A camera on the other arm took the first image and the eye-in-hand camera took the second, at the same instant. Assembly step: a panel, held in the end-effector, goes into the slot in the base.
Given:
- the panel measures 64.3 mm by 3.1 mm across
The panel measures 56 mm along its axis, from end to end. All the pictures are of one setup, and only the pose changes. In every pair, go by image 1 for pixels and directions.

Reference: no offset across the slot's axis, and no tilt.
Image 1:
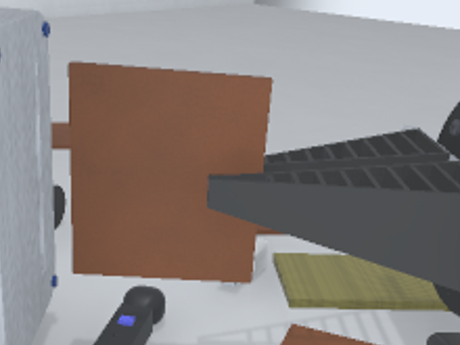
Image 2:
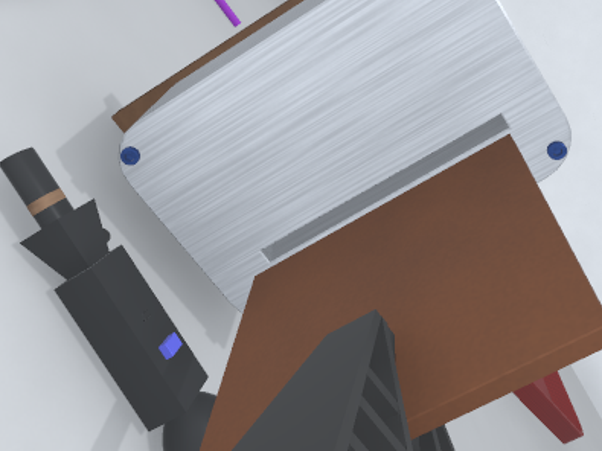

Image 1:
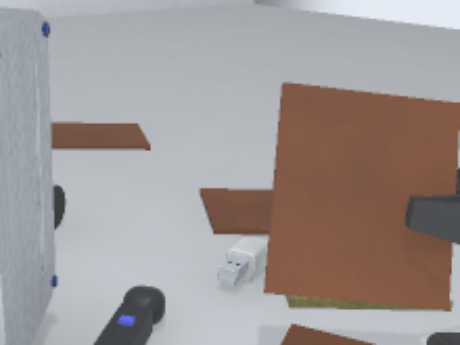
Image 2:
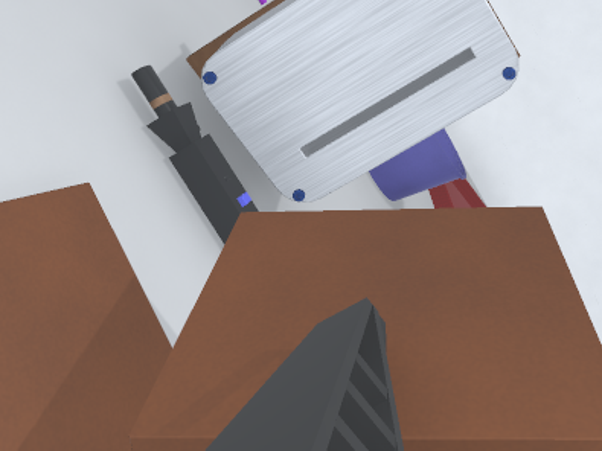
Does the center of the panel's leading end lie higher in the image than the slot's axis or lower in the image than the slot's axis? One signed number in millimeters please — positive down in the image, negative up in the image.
-0.2

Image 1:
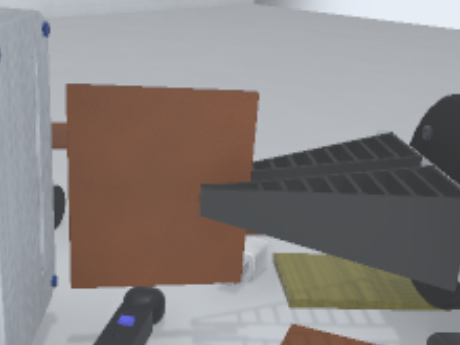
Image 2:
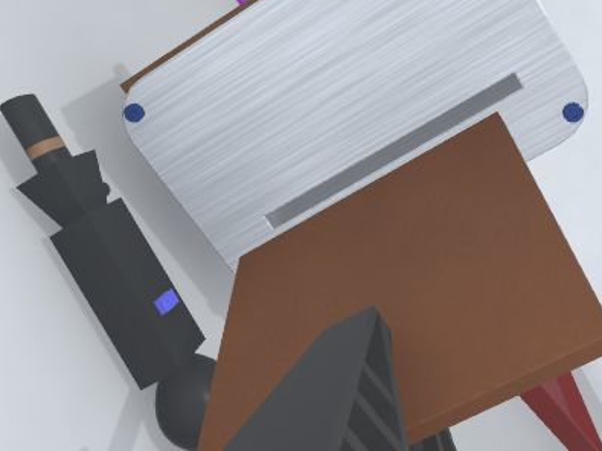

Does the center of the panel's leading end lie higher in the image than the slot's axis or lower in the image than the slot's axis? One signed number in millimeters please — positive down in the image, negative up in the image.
5.4

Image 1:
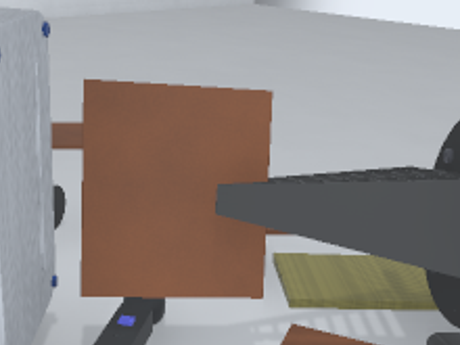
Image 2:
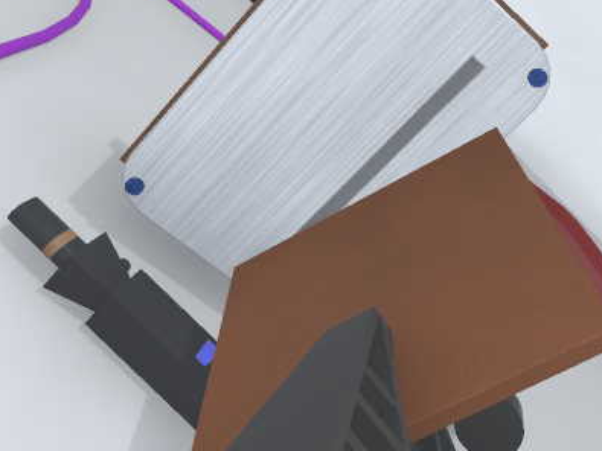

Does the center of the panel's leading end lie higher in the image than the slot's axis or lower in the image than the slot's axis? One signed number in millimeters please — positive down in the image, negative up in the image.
4.4

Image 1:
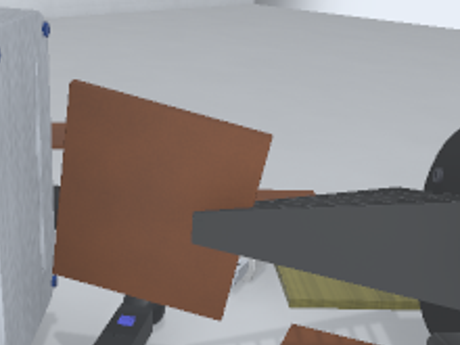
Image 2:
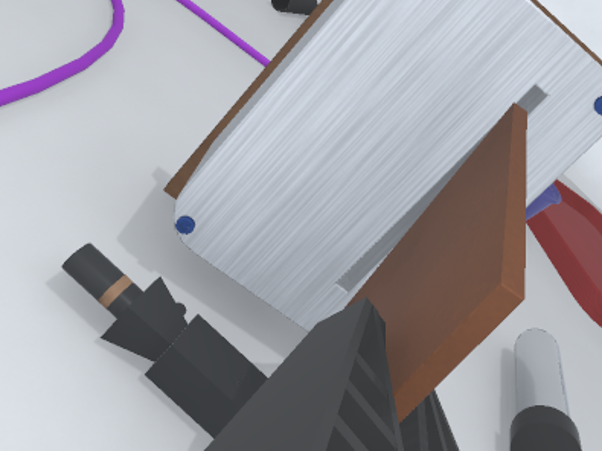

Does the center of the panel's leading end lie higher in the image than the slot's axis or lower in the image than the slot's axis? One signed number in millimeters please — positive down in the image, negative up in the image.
3.2

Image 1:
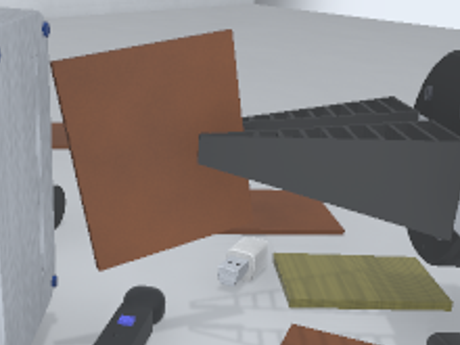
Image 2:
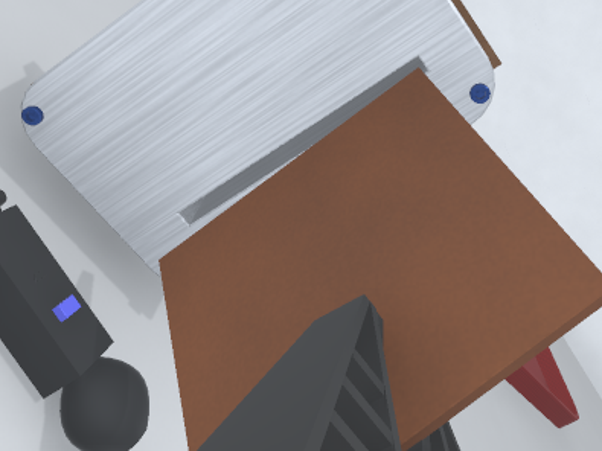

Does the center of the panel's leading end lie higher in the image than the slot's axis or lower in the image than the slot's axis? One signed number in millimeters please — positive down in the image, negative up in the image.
-0.3
